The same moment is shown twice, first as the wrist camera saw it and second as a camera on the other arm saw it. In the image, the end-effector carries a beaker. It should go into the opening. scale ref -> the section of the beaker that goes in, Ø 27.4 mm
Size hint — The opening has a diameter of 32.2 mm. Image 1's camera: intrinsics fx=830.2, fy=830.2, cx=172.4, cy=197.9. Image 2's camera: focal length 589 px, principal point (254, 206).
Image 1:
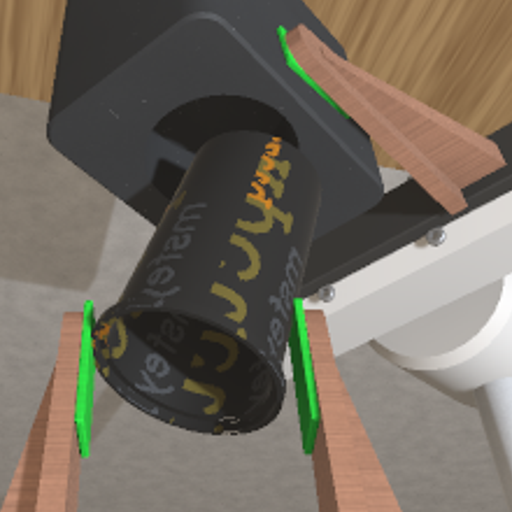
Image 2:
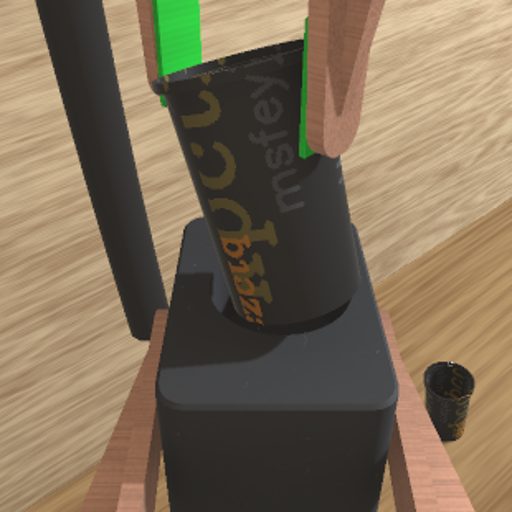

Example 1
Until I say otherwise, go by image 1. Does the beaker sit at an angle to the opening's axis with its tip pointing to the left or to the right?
Right
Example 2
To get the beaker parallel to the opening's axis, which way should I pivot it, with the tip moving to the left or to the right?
Left
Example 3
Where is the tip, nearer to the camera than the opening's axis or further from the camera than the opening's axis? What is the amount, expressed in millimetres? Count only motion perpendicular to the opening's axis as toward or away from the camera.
Further, 4.1 mm
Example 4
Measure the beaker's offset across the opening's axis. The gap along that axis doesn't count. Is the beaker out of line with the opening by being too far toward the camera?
No
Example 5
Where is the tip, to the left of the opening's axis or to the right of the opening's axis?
Right
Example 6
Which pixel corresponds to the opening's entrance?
(221, 157)
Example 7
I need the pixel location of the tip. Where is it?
(255, 184)
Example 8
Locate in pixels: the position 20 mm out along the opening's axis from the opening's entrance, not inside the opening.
(227, 226)
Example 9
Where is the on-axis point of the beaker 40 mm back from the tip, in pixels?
(199, 333)
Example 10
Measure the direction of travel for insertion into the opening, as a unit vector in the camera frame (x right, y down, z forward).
[-0.01, -0.69, 0.72]
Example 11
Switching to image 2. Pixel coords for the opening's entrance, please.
(280, 285)
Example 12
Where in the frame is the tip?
(296, 289)
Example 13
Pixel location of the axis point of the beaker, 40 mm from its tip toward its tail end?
(250, 105)
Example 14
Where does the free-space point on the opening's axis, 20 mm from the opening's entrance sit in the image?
(282, 209)
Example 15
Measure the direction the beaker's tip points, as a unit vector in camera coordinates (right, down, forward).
[0.24, 0.92, 0.31]
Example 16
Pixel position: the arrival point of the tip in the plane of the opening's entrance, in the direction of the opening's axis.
(295, 305)
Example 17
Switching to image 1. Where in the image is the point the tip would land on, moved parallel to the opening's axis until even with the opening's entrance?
(253, 169)
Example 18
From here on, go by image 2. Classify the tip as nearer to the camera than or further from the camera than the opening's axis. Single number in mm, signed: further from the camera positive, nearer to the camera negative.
-6.8
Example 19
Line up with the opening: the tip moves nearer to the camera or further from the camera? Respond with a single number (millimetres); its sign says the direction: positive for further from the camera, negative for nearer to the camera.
6.8
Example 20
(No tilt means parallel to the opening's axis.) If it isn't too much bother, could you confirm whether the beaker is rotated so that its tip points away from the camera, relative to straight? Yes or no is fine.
No
